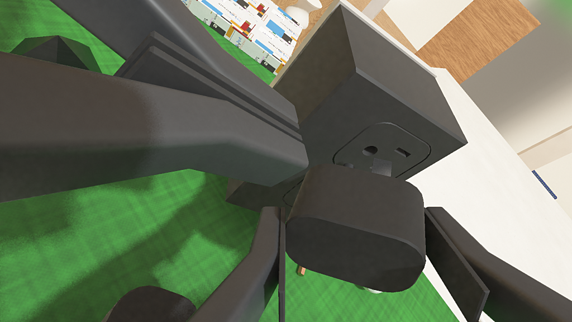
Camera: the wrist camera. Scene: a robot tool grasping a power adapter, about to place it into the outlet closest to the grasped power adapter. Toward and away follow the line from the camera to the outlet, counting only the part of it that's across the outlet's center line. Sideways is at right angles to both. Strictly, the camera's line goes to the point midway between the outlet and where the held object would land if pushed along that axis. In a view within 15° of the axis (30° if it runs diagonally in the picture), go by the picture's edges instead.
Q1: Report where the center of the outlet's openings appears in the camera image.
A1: (380, 156)
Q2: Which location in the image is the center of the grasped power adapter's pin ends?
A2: (364, 170)
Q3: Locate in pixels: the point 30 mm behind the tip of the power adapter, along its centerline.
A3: (352, 233)
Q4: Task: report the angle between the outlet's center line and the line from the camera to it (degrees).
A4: 52°
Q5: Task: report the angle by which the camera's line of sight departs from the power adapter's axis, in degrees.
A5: 40°
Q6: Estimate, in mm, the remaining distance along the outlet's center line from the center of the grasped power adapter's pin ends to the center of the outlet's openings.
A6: 7.6 mm
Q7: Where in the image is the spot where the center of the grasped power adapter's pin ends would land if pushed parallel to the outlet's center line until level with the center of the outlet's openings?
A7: (361, 155)
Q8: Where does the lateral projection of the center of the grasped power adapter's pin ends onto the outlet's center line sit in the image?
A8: (384, 172)
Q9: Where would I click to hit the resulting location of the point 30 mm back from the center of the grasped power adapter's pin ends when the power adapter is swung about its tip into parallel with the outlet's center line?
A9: (379, 247)
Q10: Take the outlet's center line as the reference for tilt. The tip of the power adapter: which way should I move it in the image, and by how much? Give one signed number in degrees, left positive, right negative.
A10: 13°
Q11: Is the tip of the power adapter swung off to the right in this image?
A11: Yes.
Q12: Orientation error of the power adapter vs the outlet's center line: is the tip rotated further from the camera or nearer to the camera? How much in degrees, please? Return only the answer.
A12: further, 17°
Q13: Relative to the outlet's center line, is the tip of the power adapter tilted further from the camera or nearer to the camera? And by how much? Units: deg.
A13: further, 17°
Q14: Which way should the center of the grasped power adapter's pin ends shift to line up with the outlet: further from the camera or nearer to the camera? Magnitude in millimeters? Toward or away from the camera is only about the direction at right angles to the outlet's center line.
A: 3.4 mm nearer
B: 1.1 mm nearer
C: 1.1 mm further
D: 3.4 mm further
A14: D
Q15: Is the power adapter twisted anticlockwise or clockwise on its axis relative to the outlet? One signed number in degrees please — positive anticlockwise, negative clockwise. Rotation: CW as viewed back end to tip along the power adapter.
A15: +34
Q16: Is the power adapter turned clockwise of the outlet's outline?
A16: No.
